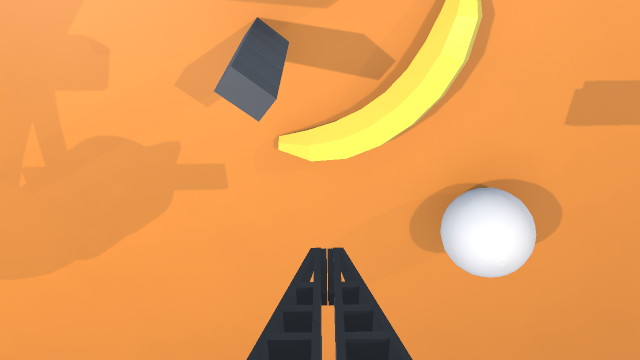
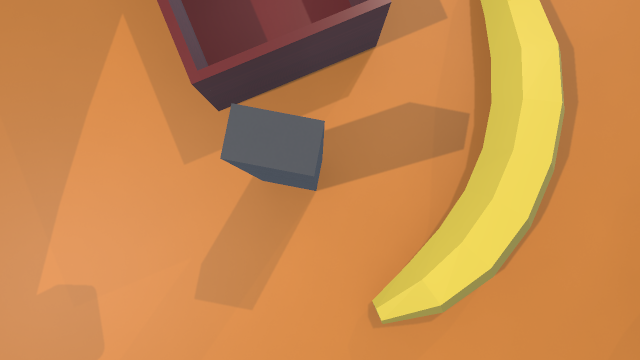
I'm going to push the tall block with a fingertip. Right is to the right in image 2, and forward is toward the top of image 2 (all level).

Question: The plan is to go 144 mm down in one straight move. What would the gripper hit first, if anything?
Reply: Nothing
